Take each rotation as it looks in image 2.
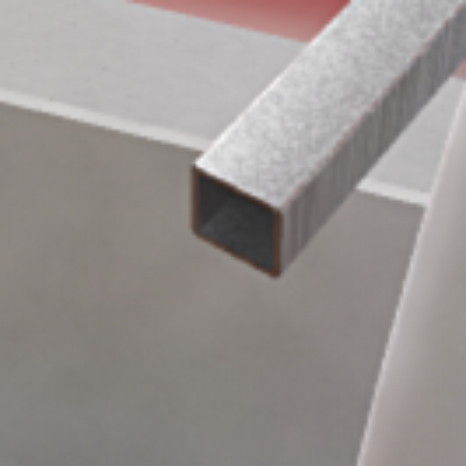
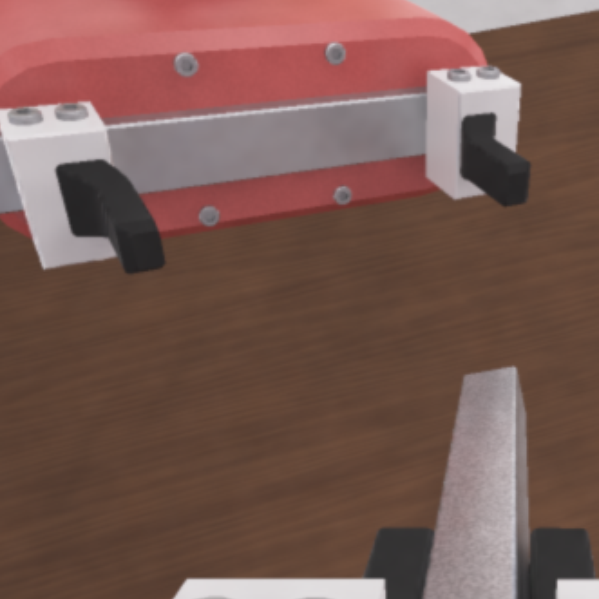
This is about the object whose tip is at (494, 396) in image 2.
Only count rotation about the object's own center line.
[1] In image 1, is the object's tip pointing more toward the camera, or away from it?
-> Toward
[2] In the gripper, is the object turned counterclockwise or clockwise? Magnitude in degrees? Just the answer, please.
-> 11° counterclockwise
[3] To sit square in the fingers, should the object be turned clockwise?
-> Yes
